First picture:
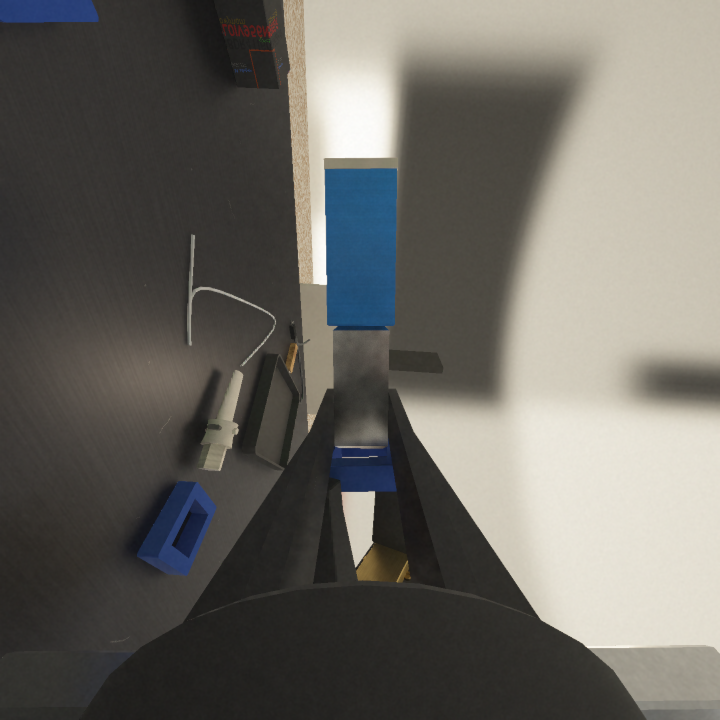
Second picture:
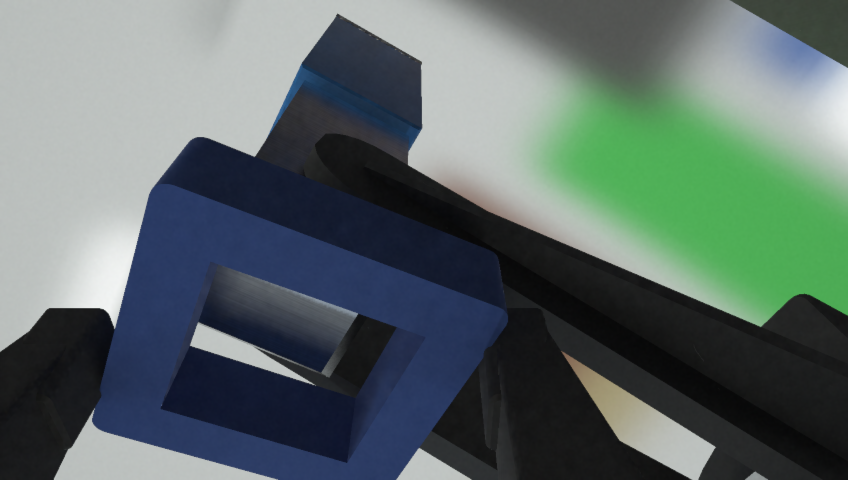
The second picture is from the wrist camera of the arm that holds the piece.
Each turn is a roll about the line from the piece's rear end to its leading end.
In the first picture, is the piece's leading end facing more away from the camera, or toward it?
Toward

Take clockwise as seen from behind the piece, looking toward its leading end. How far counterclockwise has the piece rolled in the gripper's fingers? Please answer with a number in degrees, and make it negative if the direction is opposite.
-25

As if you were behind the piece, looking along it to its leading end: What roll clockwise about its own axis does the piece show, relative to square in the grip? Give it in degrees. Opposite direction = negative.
25
